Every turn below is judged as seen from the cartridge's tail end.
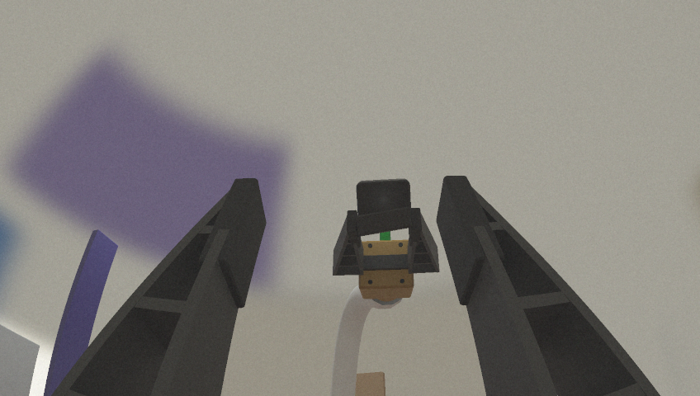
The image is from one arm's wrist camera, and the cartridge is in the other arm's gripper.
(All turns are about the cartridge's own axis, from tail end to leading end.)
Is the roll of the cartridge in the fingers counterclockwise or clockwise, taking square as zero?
Clockwise
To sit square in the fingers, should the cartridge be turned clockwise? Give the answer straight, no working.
No
